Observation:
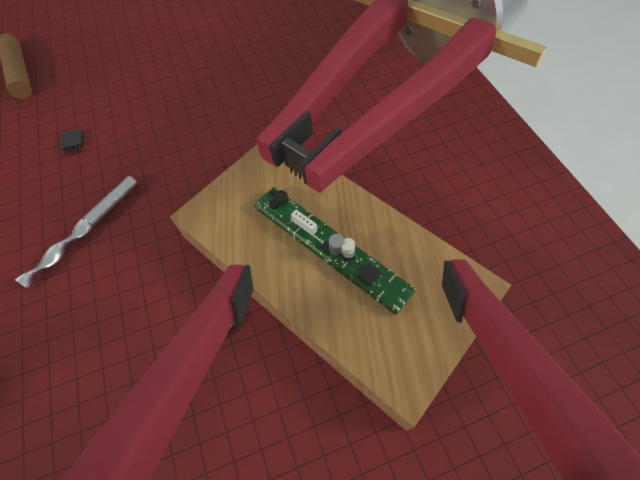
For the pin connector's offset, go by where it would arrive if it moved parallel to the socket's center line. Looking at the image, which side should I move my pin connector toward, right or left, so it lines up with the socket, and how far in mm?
Left, 1.3 mm

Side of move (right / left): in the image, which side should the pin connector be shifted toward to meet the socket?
Left

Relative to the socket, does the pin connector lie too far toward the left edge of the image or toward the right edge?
It lies too far toward the right edge.

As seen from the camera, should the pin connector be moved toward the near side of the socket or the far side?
near
